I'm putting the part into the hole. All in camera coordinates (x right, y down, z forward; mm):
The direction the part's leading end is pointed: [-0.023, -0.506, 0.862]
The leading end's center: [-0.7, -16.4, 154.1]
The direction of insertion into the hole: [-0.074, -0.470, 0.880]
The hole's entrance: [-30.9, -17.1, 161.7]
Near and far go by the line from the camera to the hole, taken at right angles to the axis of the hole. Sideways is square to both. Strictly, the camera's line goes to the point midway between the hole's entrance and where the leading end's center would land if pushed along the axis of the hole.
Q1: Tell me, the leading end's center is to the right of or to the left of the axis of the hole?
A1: Right

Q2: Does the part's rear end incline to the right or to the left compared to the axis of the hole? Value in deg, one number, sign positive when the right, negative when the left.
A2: -2.8

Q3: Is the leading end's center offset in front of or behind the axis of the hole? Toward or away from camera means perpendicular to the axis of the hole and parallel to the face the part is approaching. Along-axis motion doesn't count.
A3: In front

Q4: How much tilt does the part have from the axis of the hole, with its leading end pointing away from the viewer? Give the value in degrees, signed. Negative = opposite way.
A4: -2.5
